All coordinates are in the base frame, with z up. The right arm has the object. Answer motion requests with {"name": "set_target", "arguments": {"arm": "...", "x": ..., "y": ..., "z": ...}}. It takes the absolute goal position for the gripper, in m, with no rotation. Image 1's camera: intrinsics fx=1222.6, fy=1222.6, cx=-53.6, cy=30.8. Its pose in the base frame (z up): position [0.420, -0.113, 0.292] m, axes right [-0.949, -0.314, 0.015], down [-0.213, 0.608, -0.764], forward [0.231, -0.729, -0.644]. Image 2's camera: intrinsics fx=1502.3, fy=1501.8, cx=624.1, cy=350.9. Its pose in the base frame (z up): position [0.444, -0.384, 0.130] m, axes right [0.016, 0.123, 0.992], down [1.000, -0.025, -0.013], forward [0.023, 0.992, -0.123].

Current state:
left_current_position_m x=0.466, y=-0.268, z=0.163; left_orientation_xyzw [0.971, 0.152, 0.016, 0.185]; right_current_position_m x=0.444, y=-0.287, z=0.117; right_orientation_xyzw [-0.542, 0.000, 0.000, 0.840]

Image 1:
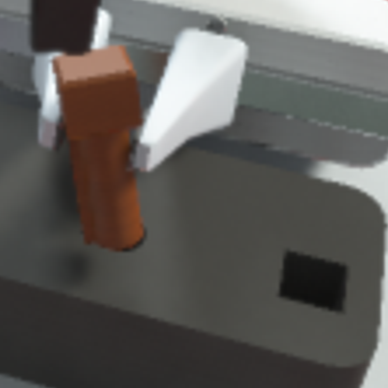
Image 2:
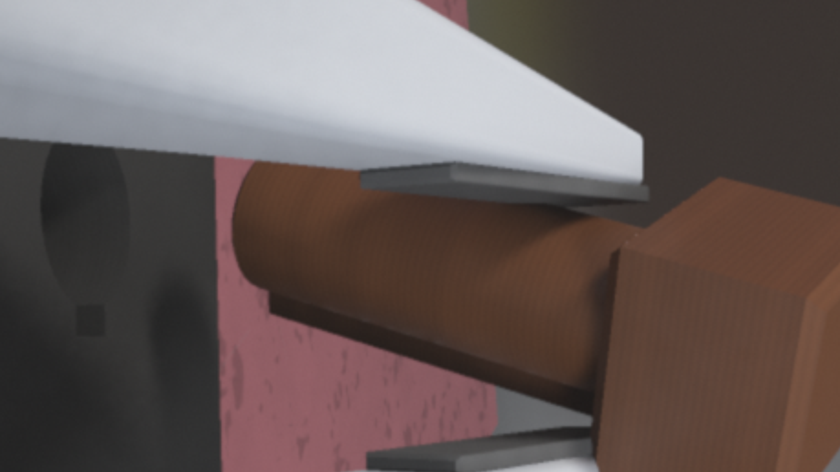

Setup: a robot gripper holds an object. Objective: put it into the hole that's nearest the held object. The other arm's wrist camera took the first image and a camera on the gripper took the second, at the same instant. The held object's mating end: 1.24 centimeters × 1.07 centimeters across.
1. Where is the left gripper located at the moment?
x=0.466, y=-0.268, z=0.163
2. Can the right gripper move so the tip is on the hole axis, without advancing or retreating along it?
{"name": "set_target", "arguments": {"arm": "right", "x": 0.445, "y": -0.296, "z": 0.117}}
